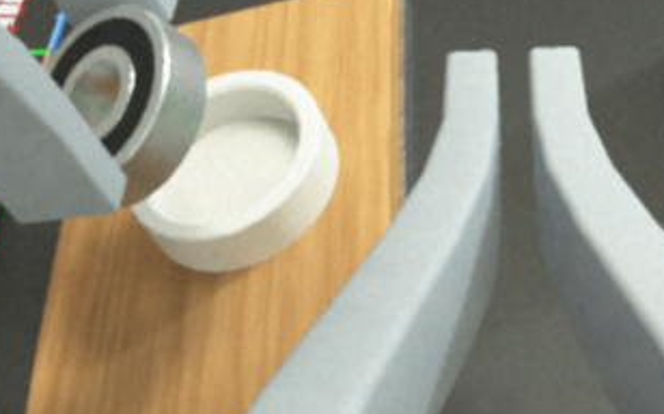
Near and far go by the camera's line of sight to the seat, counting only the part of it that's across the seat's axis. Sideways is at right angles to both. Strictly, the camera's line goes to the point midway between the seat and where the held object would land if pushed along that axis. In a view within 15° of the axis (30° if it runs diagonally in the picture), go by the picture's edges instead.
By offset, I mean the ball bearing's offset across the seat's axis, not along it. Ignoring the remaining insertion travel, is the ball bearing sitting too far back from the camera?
No.

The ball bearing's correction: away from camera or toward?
Away from the camera.

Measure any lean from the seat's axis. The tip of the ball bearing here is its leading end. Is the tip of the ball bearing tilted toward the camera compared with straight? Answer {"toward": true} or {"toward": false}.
{"toward": false}

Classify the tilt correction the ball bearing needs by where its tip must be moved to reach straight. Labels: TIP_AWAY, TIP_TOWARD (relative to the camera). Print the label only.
TIP_TOWARD

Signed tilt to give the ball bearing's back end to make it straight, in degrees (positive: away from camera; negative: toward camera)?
+4.3°

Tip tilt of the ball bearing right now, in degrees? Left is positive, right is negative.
-20.6°

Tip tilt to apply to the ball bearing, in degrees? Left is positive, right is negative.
+20.6°

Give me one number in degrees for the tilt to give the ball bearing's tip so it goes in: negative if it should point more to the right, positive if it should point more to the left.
+20.6°

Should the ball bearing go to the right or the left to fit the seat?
It should go to the right.

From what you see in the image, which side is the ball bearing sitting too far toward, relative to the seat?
The left

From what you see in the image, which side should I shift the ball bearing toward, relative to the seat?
The right
